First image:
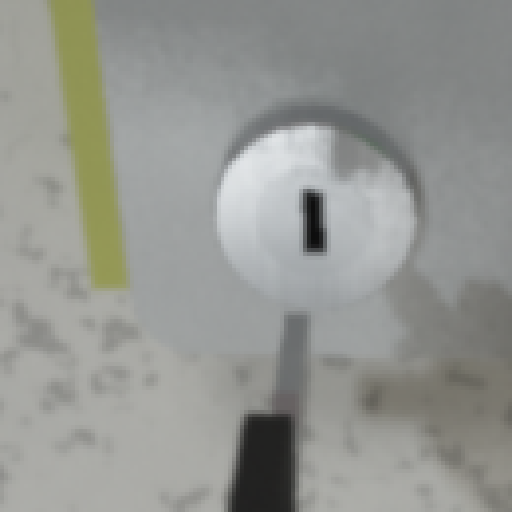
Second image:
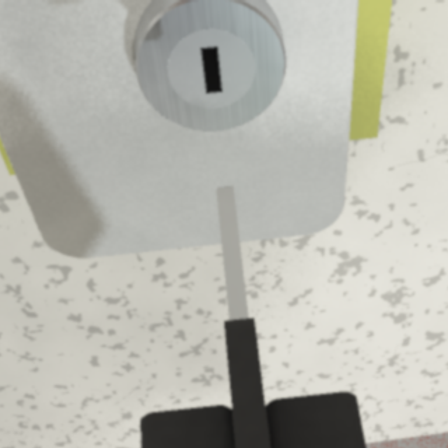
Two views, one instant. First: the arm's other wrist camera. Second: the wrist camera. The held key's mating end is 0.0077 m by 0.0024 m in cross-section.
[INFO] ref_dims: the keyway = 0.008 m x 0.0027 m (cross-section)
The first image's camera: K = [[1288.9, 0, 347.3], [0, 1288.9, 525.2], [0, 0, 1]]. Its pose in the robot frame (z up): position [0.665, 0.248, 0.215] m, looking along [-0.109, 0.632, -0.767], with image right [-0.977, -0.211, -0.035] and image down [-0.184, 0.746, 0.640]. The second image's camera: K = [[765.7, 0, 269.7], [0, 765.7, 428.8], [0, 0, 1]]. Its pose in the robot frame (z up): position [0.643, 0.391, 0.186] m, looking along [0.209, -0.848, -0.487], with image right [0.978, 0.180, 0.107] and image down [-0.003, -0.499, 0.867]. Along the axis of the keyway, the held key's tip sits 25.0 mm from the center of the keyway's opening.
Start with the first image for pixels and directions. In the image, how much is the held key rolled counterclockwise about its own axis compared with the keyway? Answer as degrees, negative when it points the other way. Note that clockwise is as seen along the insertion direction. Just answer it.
0
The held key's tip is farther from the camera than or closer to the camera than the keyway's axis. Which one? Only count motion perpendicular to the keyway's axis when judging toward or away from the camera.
closer
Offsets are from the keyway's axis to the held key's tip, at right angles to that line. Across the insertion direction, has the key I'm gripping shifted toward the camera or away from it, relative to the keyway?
It has shifted toward the camera.
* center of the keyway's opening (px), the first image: (314, 222)
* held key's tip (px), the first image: (299, 324)
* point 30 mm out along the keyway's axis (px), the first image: (297, 364)
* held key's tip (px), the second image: (225, 192)
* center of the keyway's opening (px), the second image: (211, 70)
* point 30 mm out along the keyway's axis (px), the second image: (227, 210)
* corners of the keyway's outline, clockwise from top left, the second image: (200, 47), (217, 45), (222, 91), (206, 93)
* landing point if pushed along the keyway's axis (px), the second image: (212, 78)
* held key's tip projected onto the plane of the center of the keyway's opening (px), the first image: (313, 210)
